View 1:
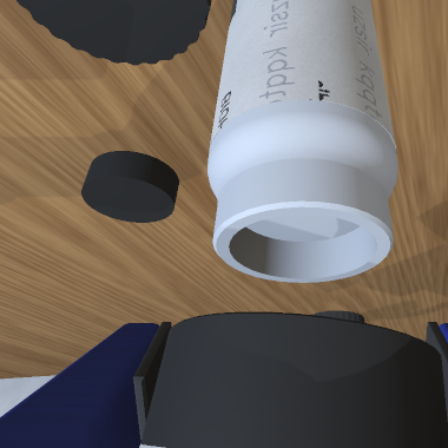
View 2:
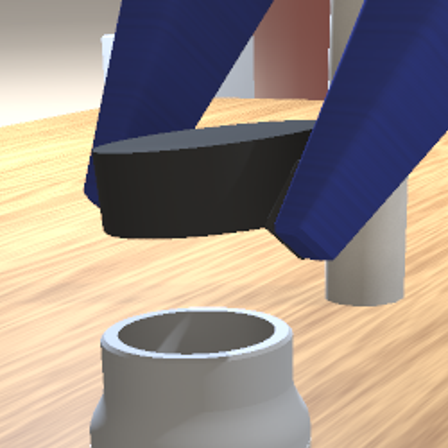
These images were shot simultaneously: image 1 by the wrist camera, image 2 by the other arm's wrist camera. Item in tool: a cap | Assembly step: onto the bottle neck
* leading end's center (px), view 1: [303, 350]
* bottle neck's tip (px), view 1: [303, 251]
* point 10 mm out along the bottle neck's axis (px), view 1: [303, 297]
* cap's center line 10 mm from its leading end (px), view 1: [297, 417]
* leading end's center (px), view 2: [217, 217]
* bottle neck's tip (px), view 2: [196, 331]
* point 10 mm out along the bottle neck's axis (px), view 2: [194, 282]
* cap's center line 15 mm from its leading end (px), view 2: [208, 139]
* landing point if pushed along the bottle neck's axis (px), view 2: [220, 323]
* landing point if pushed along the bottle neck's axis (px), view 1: [302, 236]
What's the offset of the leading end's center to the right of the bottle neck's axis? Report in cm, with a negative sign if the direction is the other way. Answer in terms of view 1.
0.0
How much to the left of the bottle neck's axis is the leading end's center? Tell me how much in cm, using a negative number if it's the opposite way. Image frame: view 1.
0.0
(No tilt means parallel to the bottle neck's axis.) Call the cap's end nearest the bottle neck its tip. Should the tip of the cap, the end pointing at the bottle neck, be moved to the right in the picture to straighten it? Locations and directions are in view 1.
No
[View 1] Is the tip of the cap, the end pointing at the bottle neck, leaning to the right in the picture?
Yes
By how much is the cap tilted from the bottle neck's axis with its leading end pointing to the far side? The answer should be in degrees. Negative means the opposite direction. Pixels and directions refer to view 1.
-1
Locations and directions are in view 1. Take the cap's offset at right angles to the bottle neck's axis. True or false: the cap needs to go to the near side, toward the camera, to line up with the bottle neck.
False
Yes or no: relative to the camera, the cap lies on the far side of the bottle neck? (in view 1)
No
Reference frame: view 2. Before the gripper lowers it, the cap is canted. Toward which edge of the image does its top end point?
Left
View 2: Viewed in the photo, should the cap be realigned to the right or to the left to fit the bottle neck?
Left
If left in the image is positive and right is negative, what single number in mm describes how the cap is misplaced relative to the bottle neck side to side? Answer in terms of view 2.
-5 mm
